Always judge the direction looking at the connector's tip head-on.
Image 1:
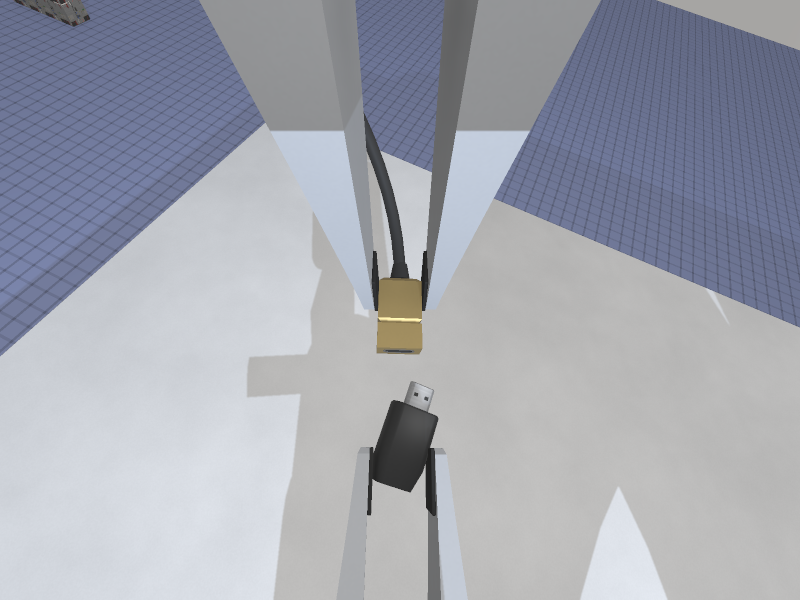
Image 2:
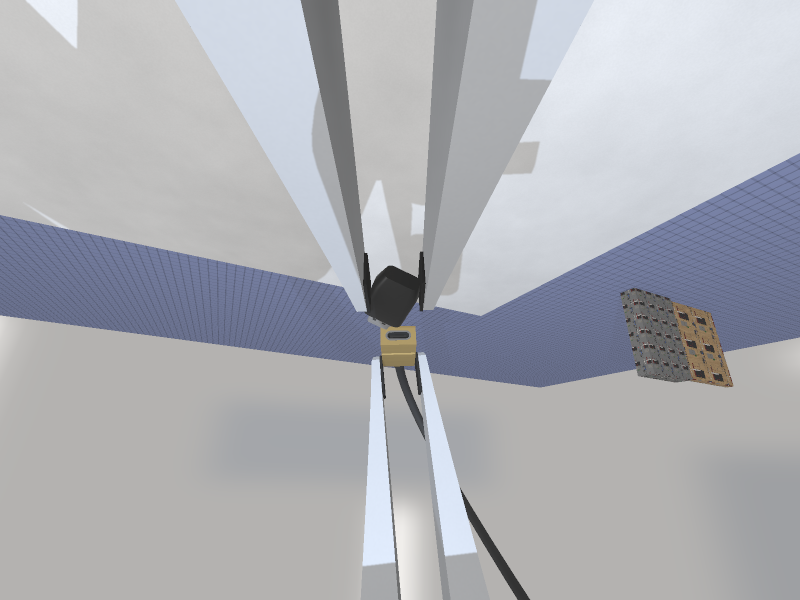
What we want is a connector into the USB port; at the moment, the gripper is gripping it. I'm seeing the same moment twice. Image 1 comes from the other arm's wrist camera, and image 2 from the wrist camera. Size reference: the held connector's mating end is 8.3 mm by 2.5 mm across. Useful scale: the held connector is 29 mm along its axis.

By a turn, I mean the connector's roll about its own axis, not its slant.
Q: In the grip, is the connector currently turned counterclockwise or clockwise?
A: Counterclockwise

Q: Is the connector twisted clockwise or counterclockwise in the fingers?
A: Counterclockwise
